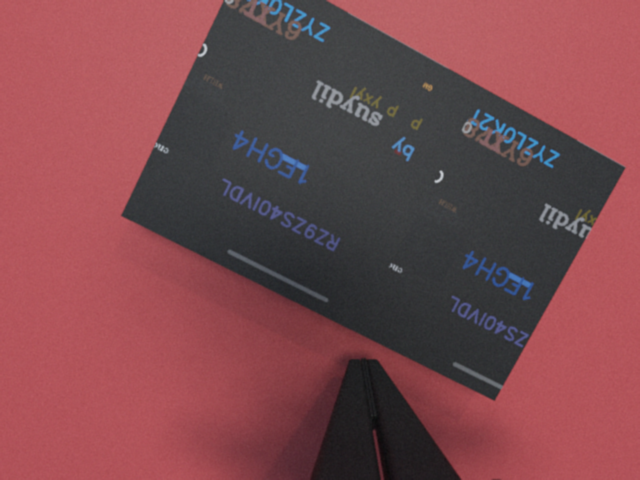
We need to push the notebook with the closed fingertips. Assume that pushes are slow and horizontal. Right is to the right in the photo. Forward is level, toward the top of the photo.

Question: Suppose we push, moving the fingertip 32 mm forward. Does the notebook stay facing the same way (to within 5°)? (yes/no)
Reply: yes

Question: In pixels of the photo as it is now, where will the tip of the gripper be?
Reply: (364, 271)
